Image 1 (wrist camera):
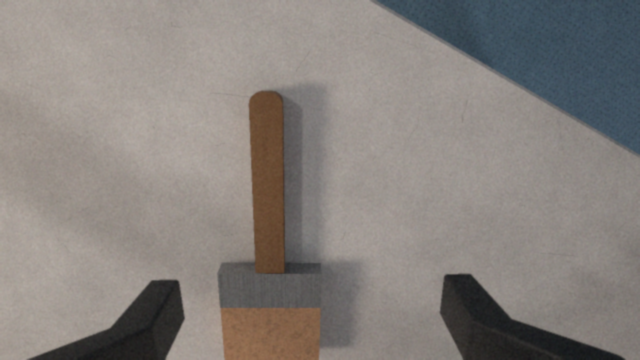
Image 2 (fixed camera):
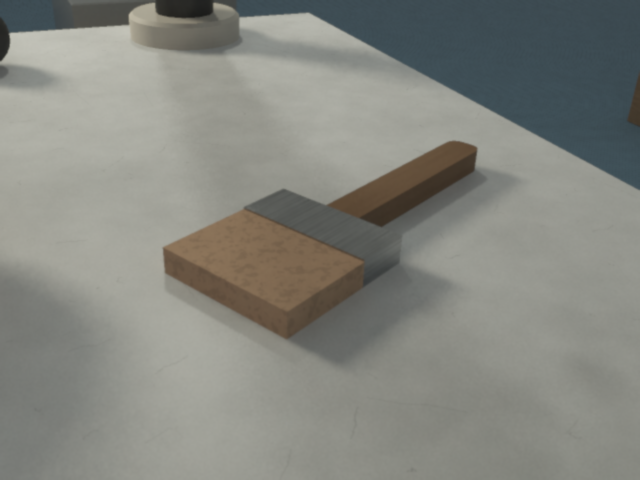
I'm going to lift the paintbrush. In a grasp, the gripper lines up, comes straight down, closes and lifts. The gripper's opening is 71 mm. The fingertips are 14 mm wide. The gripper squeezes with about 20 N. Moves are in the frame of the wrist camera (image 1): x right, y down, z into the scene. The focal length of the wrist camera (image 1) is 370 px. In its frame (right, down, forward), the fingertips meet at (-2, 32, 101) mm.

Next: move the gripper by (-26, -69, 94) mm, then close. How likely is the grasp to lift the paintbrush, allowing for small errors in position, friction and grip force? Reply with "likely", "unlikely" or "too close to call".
unlikely

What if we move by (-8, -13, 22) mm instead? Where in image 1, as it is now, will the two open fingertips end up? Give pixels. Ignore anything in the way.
(184, 240) and (397, 237)

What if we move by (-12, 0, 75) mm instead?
(215, 249) and (365, 246)

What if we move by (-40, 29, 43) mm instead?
(120, 339) and (303, 335)

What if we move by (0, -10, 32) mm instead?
(215, 243) and (412, 240)
